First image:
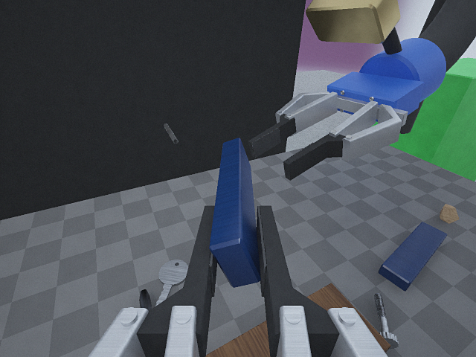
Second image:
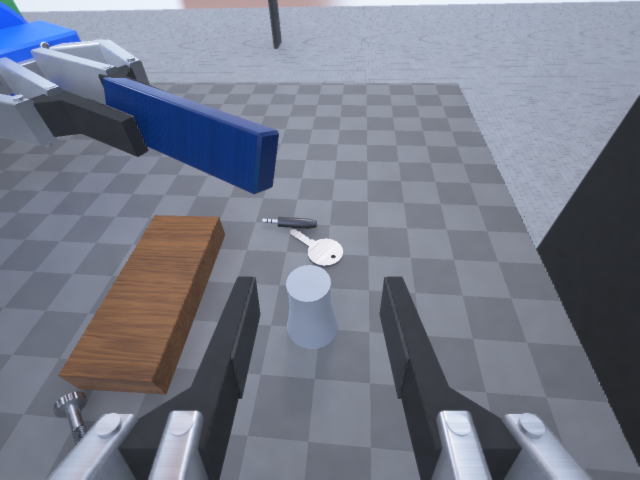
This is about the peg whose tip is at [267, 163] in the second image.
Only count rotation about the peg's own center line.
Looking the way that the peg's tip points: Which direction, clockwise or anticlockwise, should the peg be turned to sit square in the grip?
clockwise

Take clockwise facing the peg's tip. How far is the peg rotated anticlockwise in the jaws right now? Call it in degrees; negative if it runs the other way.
-19

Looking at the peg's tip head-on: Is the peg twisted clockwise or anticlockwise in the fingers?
clockwise
